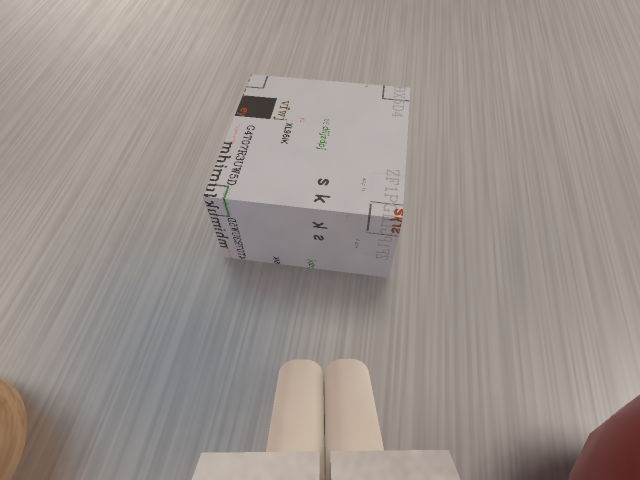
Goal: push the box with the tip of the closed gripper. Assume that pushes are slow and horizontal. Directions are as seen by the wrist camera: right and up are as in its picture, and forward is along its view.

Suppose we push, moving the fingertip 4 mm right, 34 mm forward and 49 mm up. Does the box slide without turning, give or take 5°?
No.

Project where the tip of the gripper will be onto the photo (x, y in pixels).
(333, 217)

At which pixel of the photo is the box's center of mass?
(317, 172)

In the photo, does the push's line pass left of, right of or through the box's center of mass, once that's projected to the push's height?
Right of it
